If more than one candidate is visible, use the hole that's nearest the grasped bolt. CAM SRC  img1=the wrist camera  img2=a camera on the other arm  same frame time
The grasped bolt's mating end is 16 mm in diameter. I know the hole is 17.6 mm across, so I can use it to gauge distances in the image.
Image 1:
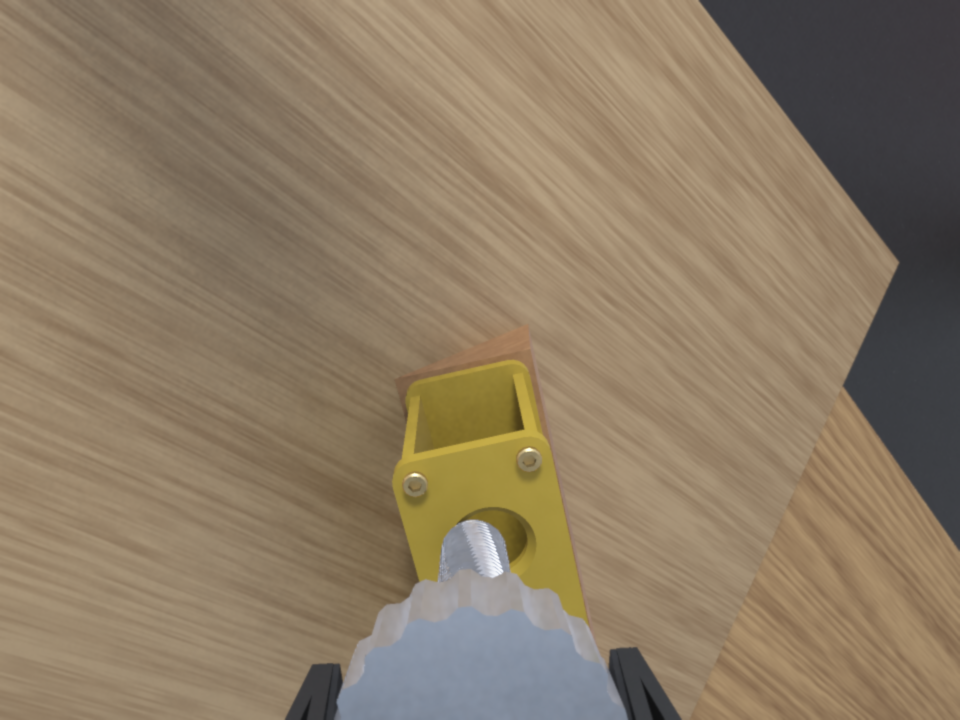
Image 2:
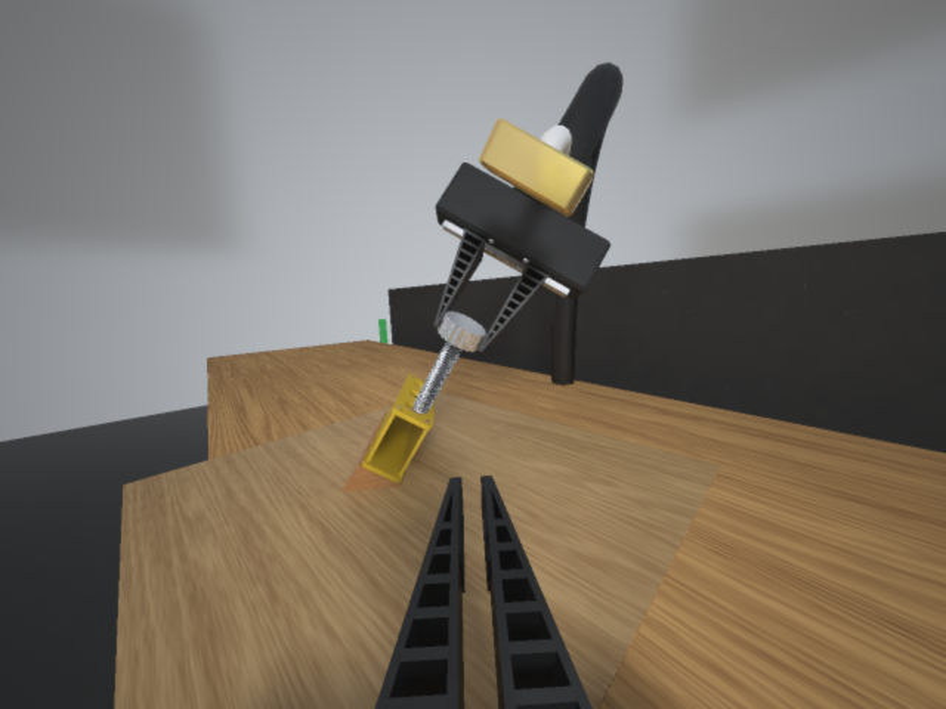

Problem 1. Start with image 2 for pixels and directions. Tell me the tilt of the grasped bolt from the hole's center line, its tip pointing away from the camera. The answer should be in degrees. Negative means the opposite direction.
15
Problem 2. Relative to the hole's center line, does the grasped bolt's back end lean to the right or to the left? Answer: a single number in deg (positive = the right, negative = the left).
-1
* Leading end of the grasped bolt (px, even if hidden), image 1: (473,550)
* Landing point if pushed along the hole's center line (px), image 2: (419,410)
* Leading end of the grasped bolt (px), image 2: (420,408)
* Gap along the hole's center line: 2.1 mm
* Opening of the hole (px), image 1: (492,546)
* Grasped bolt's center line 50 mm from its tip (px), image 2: (443,366)
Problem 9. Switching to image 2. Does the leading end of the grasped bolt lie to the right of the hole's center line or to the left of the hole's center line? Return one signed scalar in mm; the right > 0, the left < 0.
4.7
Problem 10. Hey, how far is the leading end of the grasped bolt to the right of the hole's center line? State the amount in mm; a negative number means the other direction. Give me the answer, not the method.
4.7
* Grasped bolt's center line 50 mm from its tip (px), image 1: (475,625)
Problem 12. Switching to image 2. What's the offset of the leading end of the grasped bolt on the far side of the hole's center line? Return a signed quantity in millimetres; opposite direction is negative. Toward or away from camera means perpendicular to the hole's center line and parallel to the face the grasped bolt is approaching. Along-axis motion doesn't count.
-0.7
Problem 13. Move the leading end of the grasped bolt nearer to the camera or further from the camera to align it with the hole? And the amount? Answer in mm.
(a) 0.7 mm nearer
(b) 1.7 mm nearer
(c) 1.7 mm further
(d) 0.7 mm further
d
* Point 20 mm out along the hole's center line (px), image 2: (425,390)
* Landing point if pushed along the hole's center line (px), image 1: (473,546)
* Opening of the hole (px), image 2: (415,408)
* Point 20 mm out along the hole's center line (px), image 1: (496,593)
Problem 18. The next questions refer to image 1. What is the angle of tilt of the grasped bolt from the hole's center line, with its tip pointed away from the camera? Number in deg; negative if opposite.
15
